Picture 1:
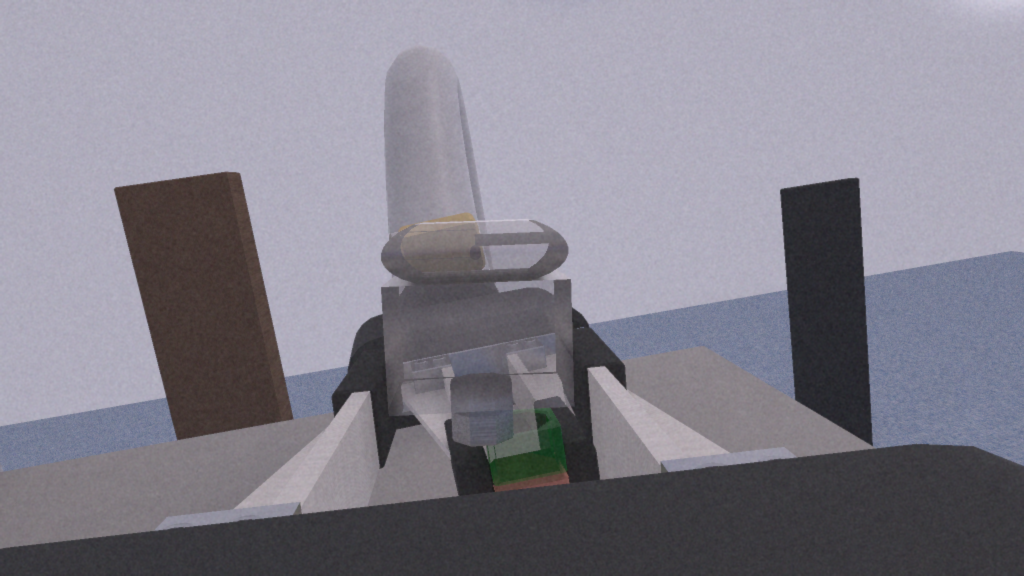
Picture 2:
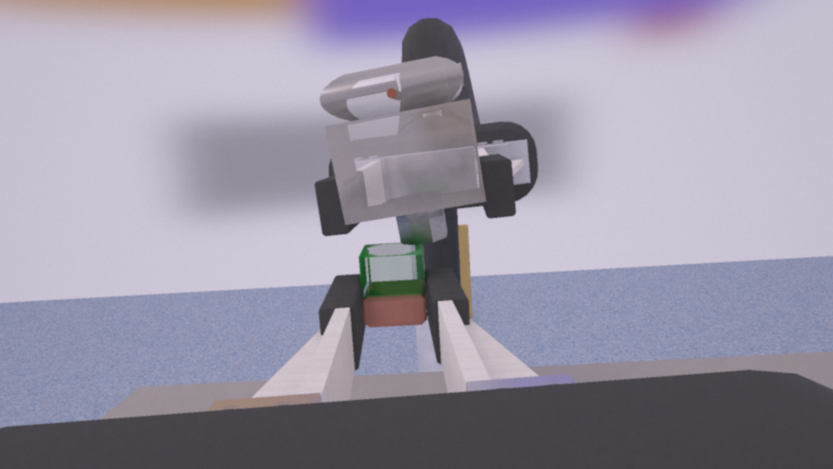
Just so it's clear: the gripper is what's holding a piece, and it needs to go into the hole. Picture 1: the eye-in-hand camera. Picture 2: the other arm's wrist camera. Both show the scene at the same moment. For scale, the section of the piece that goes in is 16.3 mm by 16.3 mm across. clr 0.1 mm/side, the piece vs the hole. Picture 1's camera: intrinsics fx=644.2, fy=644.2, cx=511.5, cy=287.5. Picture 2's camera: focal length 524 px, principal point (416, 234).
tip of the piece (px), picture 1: (483, 435)
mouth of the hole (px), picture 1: (519, 421)
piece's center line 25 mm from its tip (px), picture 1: (479, 344)
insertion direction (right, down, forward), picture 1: [0.15, 0.98, 0.14]
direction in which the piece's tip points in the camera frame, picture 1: [0.04, 0.99, 0.12]
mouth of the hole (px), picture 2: (392, 249)
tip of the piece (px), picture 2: (424, 238)
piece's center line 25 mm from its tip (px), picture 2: (411, 168)
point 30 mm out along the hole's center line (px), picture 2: (385, 158)
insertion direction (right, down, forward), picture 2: [0.06, 0.98, 0.19]
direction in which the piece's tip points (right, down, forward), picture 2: [0.18, 0.96, 0.20]
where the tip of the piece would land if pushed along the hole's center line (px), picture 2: (424, 241)
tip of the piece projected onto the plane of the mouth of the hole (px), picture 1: (483, 439)
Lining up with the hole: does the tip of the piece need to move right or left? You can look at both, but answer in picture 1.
right
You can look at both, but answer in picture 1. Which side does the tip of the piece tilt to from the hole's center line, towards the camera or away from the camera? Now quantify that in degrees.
1° towards
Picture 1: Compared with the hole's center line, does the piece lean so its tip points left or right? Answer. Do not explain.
left
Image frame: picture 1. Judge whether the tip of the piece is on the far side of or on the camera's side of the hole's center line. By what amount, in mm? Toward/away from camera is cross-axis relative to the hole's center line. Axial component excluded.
9.4 mm to the camera's side
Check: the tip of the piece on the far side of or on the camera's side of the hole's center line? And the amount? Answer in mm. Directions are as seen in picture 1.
9.4 mm to the camera's side
